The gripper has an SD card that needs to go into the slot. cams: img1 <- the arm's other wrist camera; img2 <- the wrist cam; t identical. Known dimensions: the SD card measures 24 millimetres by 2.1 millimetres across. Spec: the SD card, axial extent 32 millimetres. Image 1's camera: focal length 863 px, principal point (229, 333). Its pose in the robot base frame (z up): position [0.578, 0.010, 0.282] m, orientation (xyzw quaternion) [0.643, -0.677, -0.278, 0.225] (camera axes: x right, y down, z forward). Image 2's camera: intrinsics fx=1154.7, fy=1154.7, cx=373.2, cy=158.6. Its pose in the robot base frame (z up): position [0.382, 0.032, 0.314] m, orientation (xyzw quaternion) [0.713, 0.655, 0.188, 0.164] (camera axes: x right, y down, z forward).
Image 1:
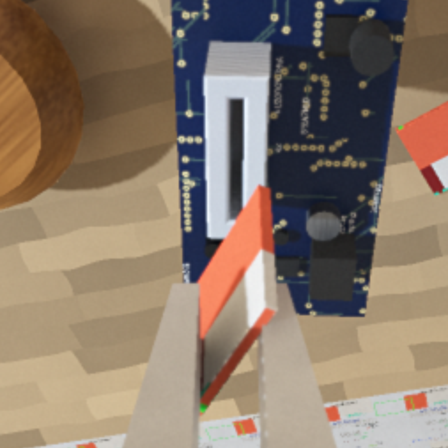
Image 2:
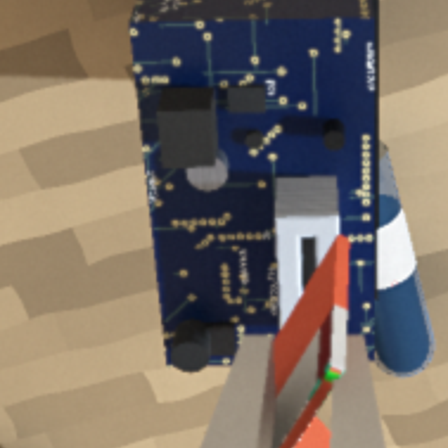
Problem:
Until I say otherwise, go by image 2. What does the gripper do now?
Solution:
Tilt the SD card's tail end 3° right, pivoting on its leading end. Roll it 27° counterclockwise, as seen from its tail end. Shift the SD card 8.8 mm to the far side. Then guide it straight in.

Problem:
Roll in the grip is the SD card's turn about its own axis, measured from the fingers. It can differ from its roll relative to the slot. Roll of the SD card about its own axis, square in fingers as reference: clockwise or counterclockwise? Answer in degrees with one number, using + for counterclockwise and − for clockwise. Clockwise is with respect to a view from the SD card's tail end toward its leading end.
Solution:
-27
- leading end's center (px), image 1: (231, 238)
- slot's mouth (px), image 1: (236, 164)
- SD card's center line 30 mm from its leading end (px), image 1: (231, 355)
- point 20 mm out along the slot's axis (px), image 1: (230, 229)
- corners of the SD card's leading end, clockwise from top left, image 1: (258, 183), (269, 188), (206, 289), (195, 285)
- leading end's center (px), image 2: (310, 290)
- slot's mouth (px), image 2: (309, 298)
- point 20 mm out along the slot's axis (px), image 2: (309, 372)
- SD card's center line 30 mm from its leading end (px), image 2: (300, 417)
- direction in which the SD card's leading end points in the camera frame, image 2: [0.00, -0.49, 0.87]
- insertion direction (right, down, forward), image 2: [-0.05, -0.48, 0.88]
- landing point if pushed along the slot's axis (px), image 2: (310, 255)
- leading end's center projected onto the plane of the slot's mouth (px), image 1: (234, 206)
